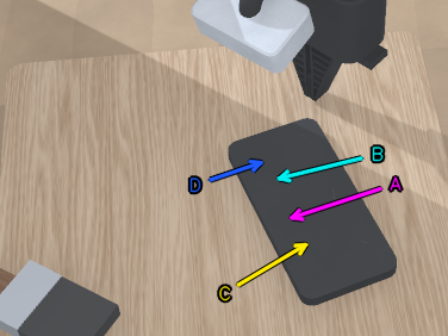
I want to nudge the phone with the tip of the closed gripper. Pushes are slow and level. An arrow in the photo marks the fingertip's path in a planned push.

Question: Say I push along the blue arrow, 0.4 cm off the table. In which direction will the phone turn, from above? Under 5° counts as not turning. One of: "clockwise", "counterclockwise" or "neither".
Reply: clockwise
